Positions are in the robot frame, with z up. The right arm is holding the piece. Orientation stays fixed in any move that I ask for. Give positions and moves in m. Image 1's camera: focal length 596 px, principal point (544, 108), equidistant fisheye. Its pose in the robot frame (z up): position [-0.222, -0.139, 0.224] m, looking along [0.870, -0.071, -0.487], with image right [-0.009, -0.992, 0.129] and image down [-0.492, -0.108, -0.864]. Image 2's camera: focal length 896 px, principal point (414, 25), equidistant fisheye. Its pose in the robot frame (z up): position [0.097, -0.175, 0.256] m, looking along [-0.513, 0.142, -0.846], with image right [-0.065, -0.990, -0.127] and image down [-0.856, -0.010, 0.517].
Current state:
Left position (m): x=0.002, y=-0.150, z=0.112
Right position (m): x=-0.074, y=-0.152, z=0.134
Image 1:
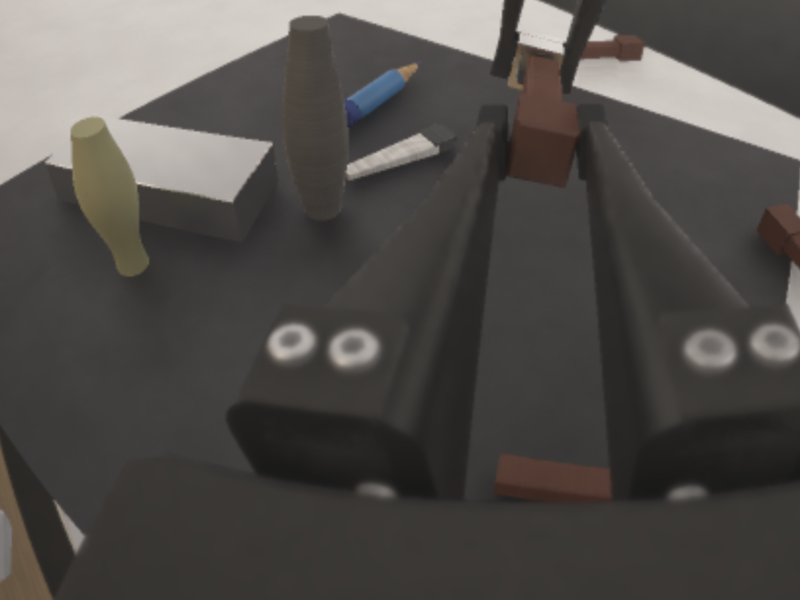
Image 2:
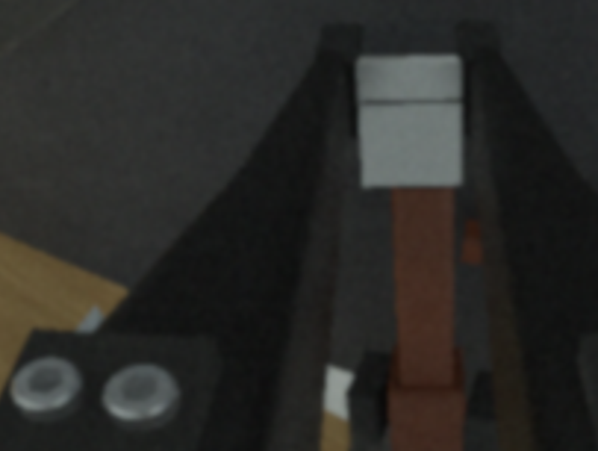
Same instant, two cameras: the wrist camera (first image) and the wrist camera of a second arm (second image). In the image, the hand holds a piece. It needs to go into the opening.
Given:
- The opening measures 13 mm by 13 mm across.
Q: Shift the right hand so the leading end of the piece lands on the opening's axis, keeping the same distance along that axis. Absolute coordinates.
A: x=-0.074, y=-0.150, z=0.134
